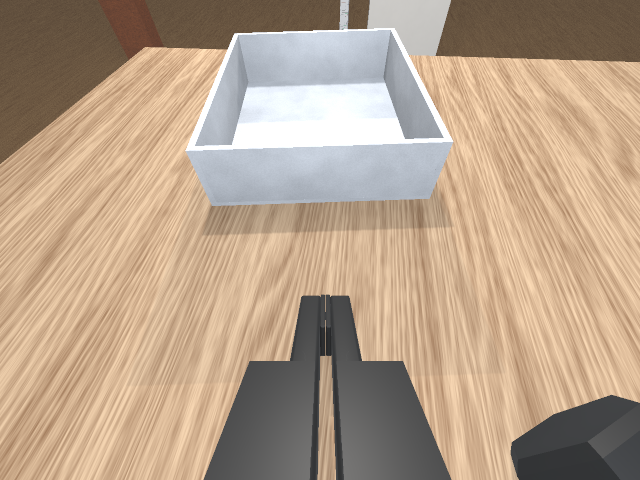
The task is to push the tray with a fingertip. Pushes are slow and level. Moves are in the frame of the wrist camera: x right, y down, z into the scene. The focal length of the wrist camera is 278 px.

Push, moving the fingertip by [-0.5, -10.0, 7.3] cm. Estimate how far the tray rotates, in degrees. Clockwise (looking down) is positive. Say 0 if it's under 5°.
0
